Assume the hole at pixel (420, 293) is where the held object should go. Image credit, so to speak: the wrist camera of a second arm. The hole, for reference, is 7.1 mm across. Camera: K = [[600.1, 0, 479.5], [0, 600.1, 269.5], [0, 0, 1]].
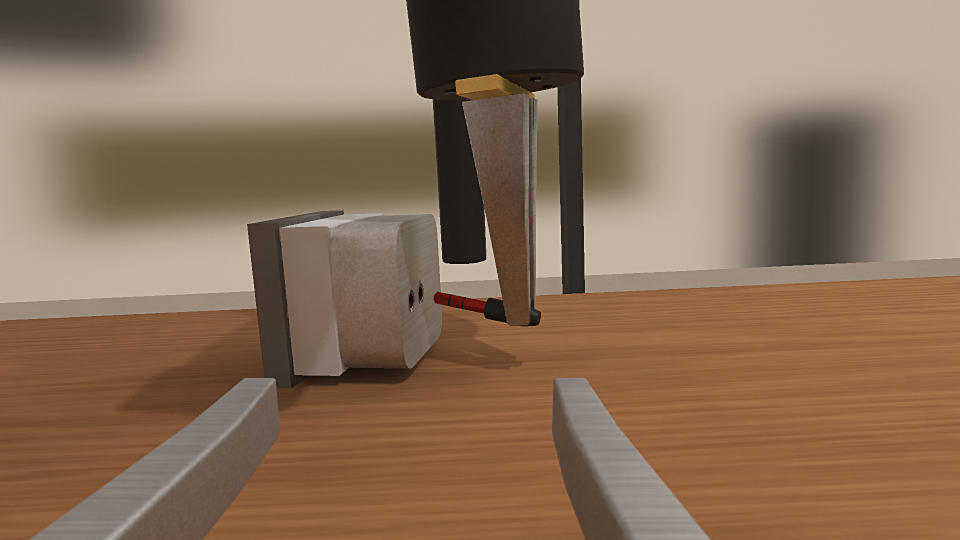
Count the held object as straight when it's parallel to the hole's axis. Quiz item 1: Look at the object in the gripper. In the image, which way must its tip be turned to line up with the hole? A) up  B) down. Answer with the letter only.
B
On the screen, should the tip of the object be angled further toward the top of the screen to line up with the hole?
No
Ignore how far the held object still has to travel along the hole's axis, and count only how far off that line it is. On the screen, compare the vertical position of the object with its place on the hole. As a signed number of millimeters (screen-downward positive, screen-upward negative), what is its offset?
+2.0 mm
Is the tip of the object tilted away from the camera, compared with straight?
Yes
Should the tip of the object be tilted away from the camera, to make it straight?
No
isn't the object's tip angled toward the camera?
no
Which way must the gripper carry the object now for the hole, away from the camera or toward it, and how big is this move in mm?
Toward the camera, 7.0 mm.
